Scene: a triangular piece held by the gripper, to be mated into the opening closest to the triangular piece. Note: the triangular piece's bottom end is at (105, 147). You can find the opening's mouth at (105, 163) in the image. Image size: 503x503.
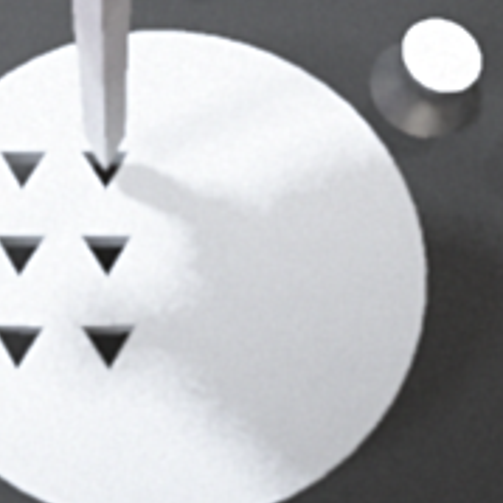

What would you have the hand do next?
It's lined up and straight, so push it straight in.
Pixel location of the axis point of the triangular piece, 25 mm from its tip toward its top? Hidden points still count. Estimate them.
(103, 93)
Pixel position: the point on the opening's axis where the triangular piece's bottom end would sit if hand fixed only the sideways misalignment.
(105, 146)
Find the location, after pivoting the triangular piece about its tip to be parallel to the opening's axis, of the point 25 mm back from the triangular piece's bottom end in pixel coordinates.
(104, 93)
